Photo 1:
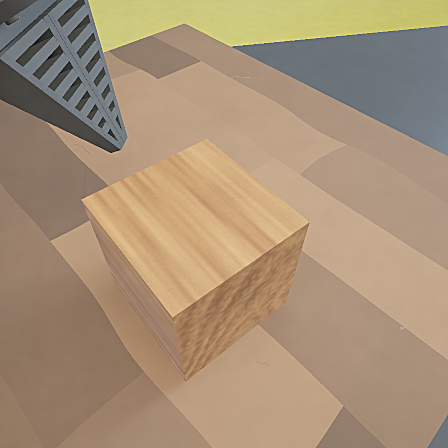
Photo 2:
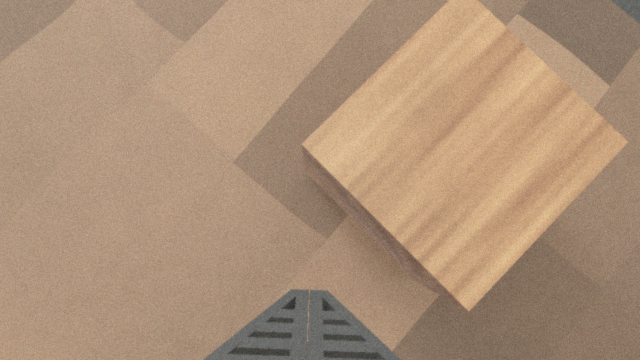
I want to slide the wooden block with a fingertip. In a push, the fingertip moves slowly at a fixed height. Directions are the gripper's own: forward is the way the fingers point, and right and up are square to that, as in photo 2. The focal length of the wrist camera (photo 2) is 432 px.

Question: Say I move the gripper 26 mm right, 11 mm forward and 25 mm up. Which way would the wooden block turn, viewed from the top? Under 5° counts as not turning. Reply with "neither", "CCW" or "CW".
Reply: neither

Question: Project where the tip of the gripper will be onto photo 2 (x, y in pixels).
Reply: (404, 202)

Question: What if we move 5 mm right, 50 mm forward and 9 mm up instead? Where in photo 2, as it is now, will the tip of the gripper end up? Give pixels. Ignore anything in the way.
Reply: (325, 200)

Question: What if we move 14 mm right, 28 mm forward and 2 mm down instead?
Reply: (353, 258)

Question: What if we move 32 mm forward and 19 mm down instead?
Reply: (309, 293)

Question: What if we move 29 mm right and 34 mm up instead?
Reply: (428, 187)
